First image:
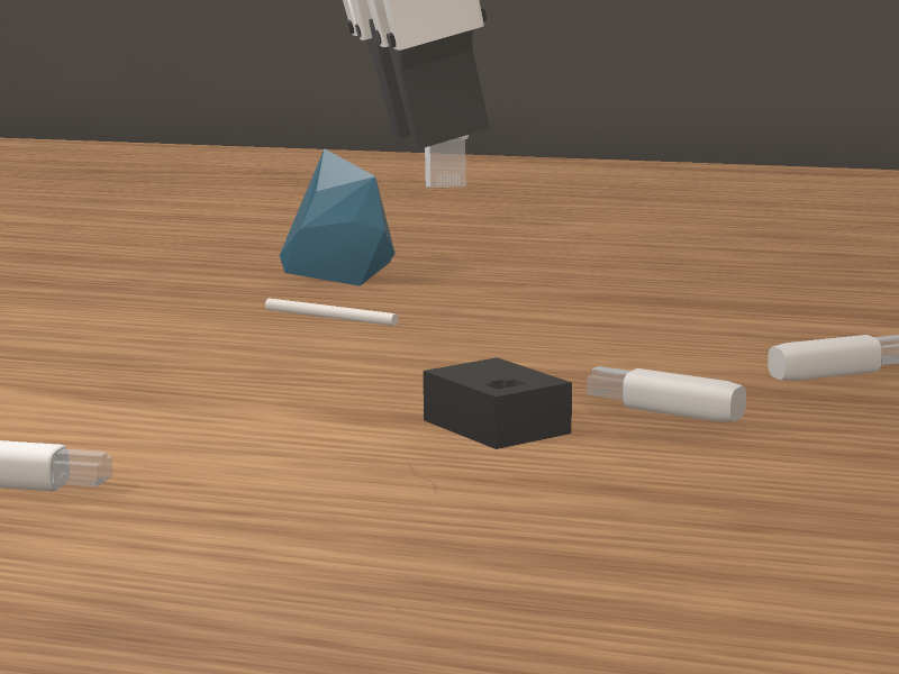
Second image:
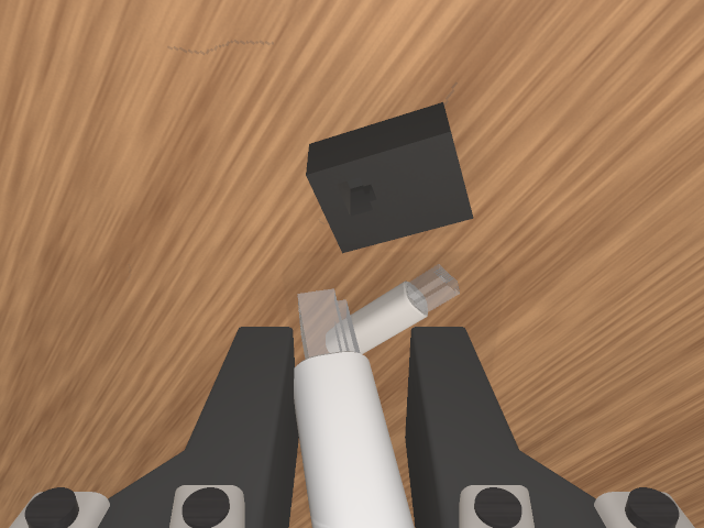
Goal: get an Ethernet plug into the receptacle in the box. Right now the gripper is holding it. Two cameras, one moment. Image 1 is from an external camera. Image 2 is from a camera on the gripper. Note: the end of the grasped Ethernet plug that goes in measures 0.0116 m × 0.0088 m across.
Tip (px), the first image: (445, 186)
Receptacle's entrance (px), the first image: (505, 384)
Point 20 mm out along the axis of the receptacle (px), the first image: (505, 325)
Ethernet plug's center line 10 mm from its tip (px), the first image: (445, 155)
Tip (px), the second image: (316, 312)
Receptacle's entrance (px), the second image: (355, 197)
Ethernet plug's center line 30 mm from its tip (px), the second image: (347, 459)
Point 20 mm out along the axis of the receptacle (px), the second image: (355, 239)
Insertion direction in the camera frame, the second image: [0.00, -0.66, 0.75]
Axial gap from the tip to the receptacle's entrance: 68.7 mm
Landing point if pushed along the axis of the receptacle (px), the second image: (328, 130)
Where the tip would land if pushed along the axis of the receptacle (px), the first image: (448, 394)
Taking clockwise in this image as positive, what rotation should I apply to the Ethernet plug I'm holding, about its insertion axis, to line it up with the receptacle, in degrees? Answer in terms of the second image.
-19°
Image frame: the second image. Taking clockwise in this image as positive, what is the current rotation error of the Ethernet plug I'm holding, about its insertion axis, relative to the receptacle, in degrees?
+19°
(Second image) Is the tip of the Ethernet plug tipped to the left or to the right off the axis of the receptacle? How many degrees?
Left, 11 deg
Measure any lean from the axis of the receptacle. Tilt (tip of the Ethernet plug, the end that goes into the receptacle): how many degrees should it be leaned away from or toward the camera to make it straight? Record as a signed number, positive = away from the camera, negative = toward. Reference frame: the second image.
2°
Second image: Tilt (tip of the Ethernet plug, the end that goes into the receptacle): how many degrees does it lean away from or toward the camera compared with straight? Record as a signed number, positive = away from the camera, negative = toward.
-2°
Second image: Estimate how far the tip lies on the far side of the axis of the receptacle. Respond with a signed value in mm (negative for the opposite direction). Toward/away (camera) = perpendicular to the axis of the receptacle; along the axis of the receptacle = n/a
-21.8
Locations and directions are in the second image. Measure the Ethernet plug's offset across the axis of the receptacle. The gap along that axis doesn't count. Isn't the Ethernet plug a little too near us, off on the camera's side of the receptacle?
Yes
